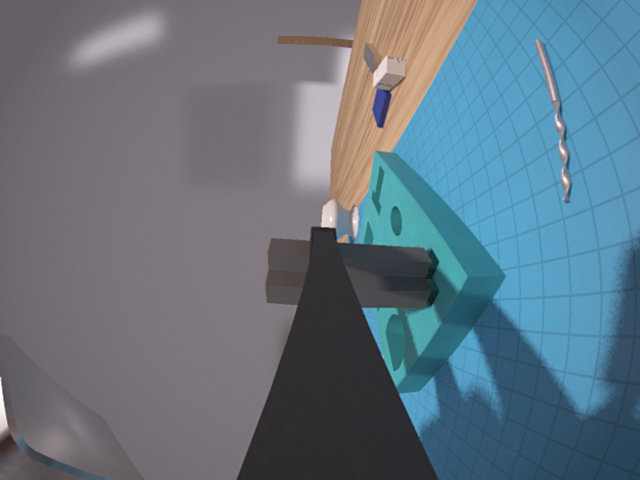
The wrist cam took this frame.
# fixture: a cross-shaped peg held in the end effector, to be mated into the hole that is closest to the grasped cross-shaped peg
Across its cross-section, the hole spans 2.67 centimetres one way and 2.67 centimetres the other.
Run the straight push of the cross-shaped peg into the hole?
Yes. It's lined up and straight, so push it straight in.
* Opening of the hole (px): (423, 278)
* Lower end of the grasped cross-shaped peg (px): (419, 278)
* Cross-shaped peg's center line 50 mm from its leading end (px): (305, 273)
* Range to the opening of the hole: 11.6 cm
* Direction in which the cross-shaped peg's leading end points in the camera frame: [1.00, 0.06, 0.05]
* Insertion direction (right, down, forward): [1.00, 0.05, 0.05]
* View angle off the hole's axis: 64 degrees
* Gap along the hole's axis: 2.0 mm
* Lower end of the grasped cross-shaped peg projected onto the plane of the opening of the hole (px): (423, 278)
